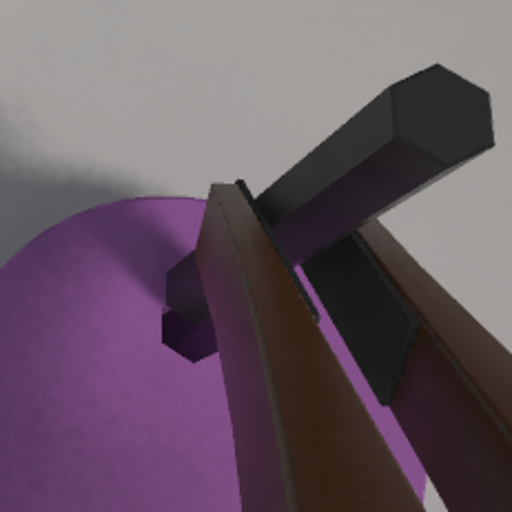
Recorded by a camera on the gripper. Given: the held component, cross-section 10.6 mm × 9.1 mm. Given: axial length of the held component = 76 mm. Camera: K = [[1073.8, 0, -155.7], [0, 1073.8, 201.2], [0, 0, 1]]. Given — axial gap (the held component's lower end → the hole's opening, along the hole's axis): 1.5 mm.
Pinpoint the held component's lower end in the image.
(194, 291)

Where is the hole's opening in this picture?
(193, 328)

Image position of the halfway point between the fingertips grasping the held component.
(269, 218)

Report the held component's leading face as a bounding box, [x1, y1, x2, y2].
[165, 261, 223, 322]

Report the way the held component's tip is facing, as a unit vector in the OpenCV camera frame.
[0.01, 0.29, 0.96]

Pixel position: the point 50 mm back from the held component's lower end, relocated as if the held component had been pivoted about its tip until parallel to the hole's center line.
(325, 198)

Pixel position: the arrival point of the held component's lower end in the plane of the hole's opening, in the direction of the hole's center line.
(191, 293)

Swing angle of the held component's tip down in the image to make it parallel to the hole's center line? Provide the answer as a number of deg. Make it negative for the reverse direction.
0

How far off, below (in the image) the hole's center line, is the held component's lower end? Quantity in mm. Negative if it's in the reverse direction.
-5.6

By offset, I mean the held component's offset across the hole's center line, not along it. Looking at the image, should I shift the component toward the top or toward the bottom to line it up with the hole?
Shift it toward the bottom of the image.
